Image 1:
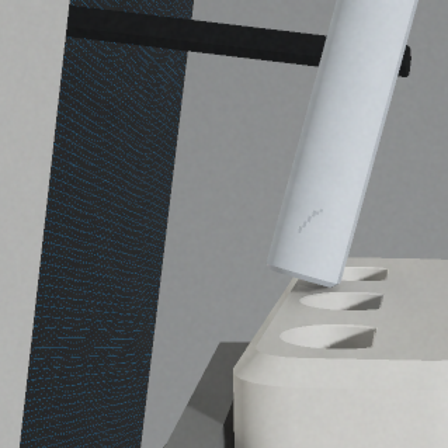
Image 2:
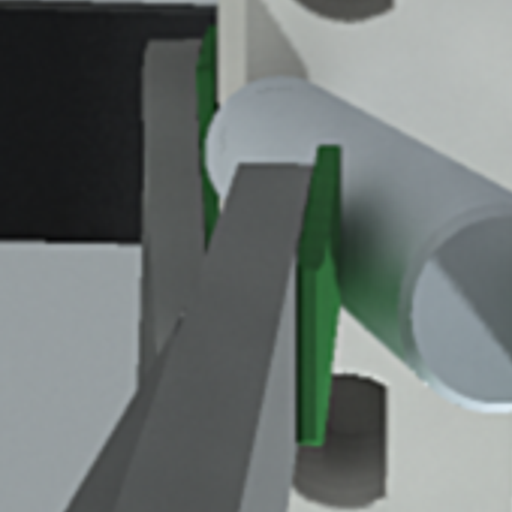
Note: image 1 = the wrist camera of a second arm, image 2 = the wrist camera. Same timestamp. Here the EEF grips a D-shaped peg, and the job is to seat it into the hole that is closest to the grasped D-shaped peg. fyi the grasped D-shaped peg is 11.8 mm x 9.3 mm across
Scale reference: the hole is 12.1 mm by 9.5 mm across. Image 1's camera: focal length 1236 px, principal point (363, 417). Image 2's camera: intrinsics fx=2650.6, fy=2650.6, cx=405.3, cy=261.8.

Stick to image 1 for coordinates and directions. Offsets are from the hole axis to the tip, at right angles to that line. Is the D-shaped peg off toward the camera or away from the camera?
away from the camera
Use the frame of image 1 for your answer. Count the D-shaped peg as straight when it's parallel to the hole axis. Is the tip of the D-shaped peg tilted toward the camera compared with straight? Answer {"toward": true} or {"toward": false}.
{"toward": true}
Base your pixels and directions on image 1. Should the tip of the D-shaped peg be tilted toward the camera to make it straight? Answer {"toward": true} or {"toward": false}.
{"toward": false}
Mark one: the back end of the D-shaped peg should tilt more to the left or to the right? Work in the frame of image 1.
left
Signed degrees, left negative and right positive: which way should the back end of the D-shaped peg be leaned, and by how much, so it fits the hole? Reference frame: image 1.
-15°
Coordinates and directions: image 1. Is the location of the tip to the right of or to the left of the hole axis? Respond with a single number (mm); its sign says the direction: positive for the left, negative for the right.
4.9
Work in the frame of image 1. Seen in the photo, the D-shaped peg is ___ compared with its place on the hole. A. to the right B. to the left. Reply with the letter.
B
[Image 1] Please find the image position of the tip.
(311, 281)
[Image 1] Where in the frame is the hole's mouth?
(351, 300)
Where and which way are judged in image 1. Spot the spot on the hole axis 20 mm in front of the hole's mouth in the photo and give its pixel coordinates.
(353, 130)
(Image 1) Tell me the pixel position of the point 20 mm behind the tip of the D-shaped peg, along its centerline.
(354, 121)
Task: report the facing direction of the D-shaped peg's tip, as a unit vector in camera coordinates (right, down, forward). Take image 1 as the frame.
[-0.27, 0.96, 0.12]
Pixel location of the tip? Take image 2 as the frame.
(278, 149)
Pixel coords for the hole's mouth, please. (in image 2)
(346, 201)
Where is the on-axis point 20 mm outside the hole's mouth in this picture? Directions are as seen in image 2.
(334, 285)
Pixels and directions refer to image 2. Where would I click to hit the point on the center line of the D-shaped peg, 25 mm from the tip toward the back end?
(345, 197)
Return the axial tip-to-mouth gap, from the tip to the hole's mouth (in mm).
1.5 mm
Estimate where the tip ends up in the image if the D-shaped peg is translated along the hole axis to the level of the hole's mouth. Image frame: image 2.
(279, 144)
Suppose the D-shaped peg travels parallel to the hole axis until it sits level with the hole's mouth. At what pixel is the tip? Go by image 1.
(311, 293)
